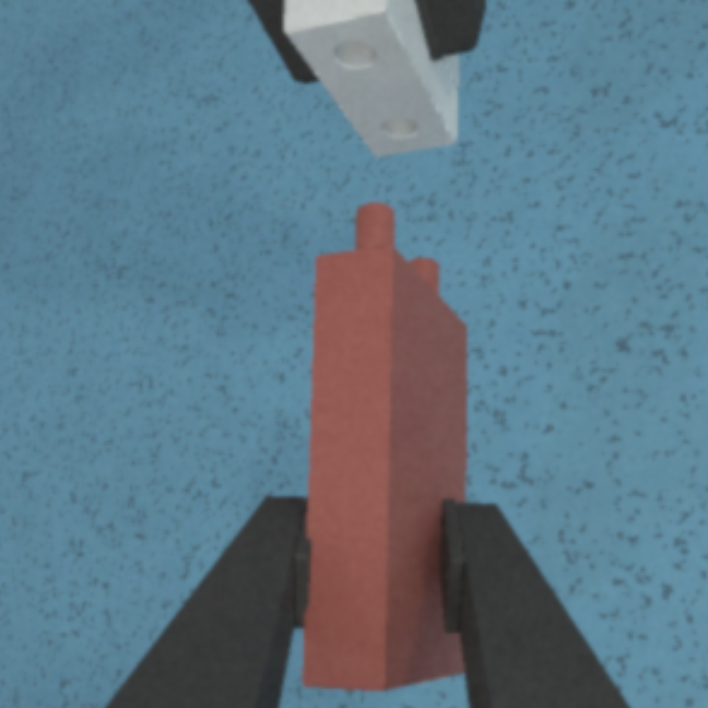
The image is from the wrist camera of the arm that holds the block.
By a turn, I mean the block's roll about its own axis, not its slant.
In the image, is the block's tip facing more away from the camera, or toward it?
Away
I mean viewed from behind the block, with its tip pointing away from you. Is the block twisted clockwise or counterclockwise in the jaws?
Counterclockwise
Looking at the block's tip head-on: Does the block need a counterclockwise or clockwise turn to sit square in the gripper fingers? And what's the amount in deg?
23 degrees counterclockwise
